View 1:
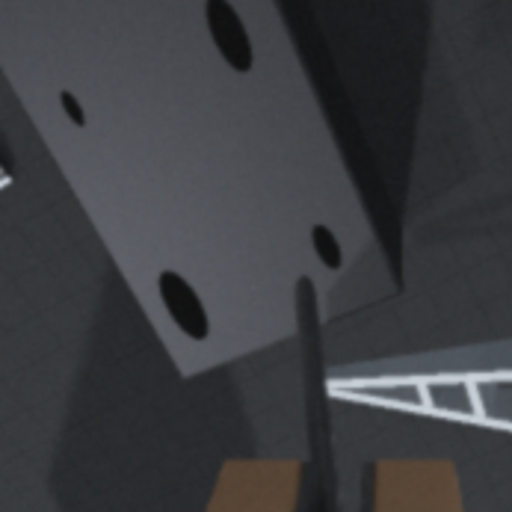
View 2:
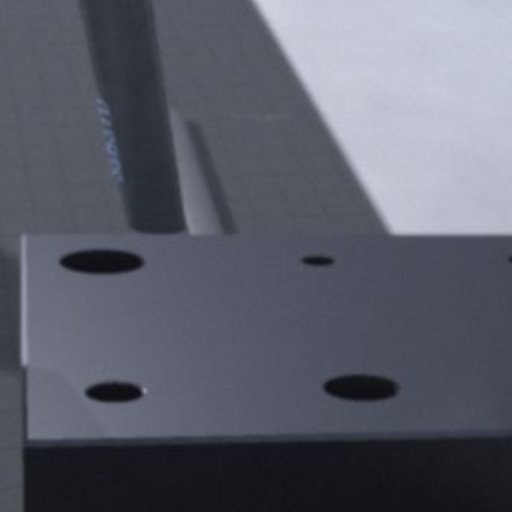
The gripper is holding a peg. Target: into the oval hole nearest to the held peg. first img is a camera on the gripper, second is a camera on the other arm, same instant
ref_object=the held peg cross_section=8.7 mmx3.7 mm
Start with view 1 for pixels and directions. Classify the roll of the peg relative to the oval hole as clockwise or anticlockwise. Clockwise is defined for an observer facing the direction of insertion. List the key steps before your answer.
Across its tip, its midline runs from (294, 298) to (316, 296)
Matched to the oval hole, that would run from (295, 301) to (315, 293)
So it's rolled about 22° clockwise
Final answer: clockwise
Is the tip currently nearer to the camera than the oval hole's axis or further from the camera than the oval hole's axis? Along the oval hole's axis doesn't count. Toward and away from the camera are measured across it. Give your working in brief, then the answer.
View 1: tip at (305, 297), oval hole at (326, 247)
View 2: tip at (155, 226), oval hole at (115, 391)
Let g be the gap along the axis, d the offset away from view 1's camera, and s the offset to the right in view 1
s ≈ -2.2 mm
In view 1 it looks 8.4 mm out along the axis: 0.34 g + 0.94 d + 0.02 s = 8.4
In view 2 it looks 22.3 mm out along the axis: 0.67 g + 0.33 d - 0.67 s = 22.3
Solving: g = 32.4 mm, d = -2.7 mm
Final answer: nearer
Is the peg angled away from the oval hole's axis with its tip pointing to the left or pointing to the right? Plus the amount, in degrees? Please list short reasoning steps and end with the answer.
Tip at (305, 297)
30 mm back along its center line: (318, 415)
If it were straight, that would be at (289, 381)
The difference has a component of 35.0 px to the right
At about 7.15 px/mm, that's 35.0 / 7.15 = 4.9 mm
Its rear end leans asin(4.9 / 30) = 9° that way, so its tip points to the left
Final answer: 9° left
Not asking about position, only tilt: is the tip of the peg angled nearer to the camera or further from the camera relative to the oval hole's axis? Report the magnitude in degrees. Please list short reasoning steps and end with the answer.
Tip at (305, 297)
30 mm back along its center line: (318, 415)
If it were straight, that would be at (289, 381)
The difference has a component of 31.2 px further from the camera
At about 6.31 px/mm, that's 31.2 / 6.31 = 4.9 mm
Its rear end leans asin(4.9 / 30) = 9° that way, so its tip points nearer to the camera
Final answer: 9° nearer
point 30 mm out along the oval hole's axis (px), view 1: (316, 309)
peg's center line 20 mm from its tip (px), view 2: (132, 101)
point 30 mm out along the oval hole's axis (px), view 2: (128, 243)
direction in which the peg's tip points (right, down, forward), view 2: [0.17, 0.66, 0.73]
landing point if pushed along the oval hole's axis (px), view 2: (137, 390)
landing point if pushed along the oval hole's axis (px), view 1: (317, 230)
